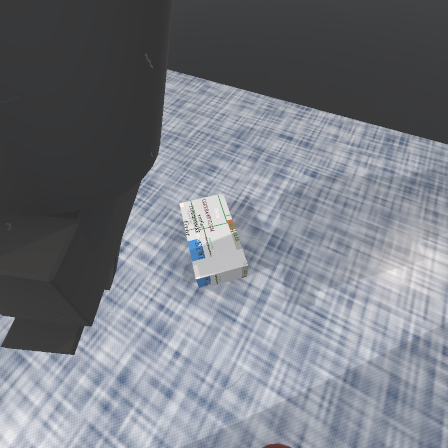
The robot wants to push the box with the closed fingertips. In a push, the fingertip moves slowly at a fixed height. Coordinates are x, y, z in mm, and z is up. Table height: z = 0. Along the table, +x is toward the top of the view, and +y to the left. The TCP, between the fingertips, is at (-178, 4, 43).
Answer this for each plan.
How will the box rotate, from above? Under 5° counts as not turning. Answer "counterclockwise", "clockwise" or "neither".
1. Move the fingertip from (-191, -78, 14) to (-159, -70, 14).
neither
